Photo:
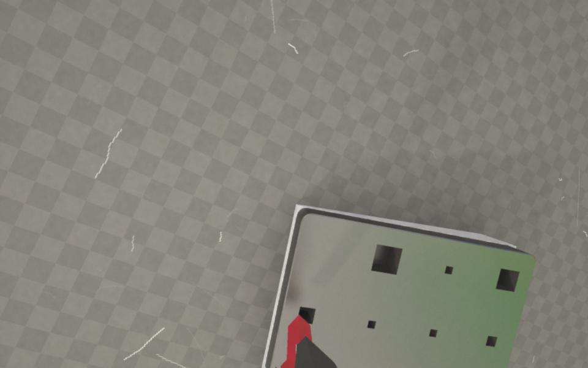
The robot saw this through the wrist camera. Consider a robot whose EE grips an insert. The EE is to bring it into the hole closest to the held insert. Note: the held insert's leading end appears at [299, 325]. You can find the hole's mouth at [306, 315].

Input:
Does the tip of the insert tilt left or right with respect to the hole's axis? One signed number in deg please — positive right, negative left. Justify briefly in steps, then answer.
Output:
Tip at [299, 325]
10 mm back along its center line: [299, 333]
If it were straight, that would be at [302, 335]
The difference has a component of 1.9 px left
At about 2.03 px/mm, that's 1.9 / 2.03 = 0.9 mm
Its tail end leans asin(0.9 / 10) = 5° that way, so its tip points right
Final answer: 5
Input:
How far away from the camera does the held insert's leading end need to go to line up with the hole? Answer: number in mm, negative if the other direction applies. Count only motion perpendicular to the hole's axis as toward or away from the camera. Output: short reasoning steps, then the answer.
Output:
Tip at [299, 325], hole at [306, 315]
Gap along the axis ≈ 17.1 mm
Pushed straight in, it lands at [294, 310]
Its miss has a component of 8.4 px towards the camera
Scale that way ≈ 1.64 px/mm
Offset = 8.4 / 1.64 = 5.1 mm
Final answer: 5.1
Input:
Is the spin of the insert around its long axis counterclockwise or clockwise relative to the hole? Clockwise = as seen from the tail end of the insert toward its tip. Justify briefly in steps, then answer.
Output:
Across its tip, its midline runs from [293, 320] to [304, 331]
Matched to the hole, that would run from [291, 324] to [306, 327]
So it's rolled about 31° clockwise
Final answer: Clockwise
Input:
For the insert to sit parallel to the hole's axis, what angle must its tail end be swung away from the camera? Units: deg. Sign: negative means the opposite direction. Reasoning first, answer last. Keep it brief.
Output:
Tip at [299, 325]
10 mm back along its center line: [299, 333]
If it were straight, that would be at [302, 335]
The difference has a component of 2.8 px towards the camera
At about 1.88 px/mm, that's 2.8 / 1.88 = 1.5 mm
Its tail end leans asin(1.5 / 10) = 9° that way, so its tip points away from the camera
Final answer: 9
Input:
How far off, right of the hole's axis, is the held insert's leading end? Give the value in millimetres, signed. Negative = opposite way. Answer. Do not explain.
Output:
-5.4
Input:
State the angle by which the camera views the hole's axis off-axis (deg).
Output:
28°
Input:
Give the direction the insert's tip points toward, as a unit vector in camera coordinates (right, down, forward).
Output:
[0.00, 0.00, 1.00]
